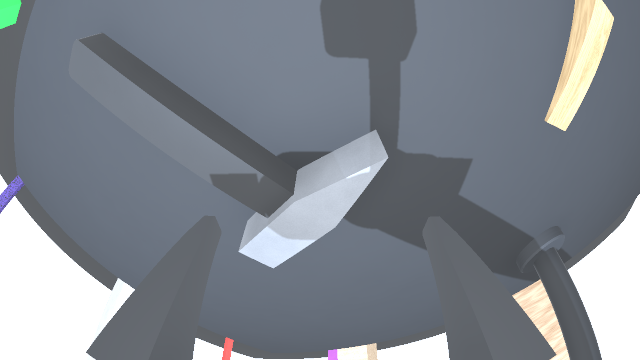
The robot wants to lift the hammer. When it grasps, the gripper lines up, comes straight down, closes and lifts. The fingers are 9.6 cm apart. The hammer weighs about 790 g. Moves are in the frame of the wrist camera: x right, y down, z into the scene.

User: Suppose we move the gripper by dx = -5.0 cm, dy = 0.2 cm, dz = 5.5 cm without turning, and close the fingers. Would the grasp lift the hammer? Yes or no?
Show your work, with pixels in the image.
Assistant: Open fingertips: (190, 210) and (318, 214)
Their height above the table: 1.5 cm
Way in: a finger hits the hammer at (318, 226).
Answer: No

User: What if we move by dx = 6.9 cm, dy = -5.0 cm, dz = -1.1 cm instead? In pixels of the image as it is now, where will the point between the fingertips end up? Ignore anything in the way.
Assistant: (471, 114)

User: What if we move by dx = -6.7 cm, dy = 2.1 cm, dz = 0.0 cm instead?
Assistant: (188, 262)

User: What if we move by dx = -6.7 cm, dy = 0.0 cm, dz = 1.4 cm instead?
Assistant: (197, 217)

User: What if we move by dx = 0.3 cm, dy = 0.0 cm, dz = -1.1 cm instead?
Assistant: (329, 232)

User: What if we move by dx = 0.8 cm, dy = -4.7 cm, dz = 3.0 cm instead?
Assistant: (336, 133)

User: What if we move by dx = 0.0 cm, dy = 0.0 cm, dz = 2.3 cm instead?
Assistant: (321, 218)

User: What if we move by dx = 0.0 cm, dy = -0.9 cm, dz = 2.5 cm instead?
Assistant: (321, 200)
